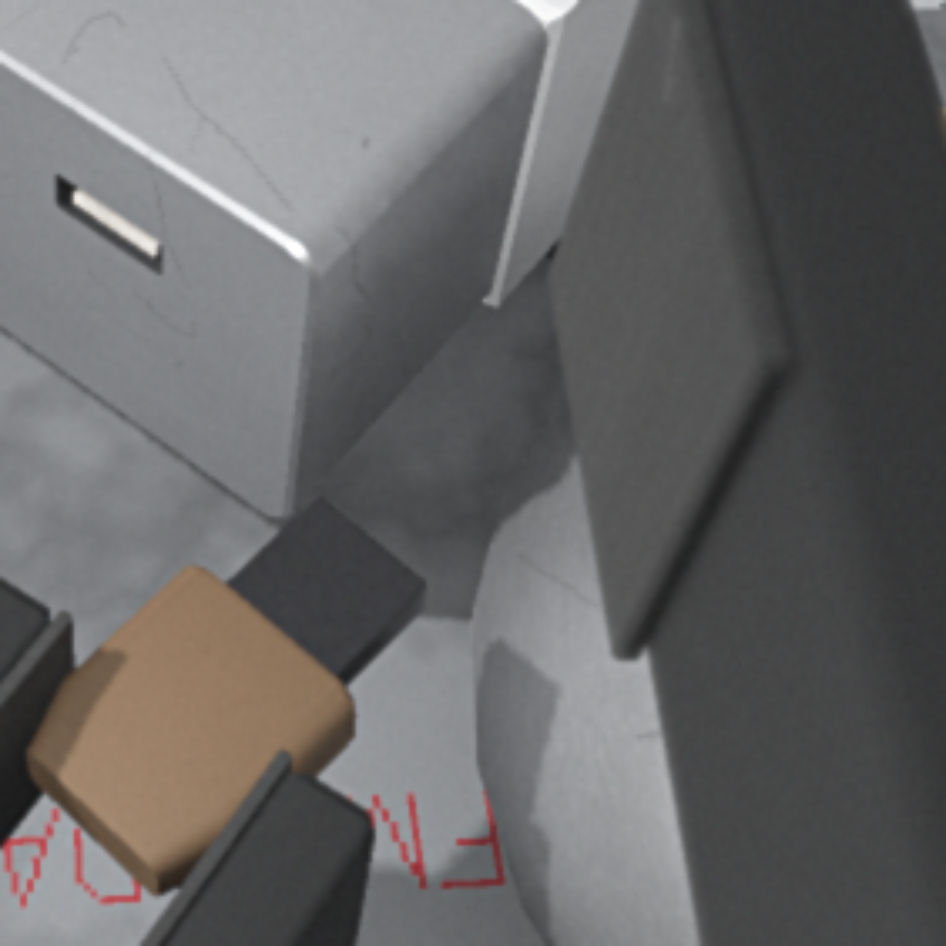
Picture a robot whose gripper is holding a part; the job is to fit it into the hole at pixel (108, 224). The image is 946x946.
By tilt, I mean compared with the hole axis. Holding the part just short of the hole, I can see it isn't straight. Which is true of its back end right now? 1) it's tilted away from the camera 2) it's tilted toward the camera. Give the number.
1
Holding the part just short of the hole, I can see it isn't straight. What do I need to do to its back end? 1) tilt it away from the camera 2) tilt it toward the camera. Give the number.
2
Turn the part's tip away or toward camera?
away
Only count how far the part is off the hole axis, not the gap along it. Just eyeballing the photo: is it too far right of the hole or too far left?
It's too far right.
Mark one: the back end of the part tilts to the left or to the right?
left
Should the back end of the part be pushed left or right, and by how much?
Right, 4°
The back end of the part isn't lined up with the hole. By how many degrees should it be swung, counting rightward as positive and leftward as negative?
+4°
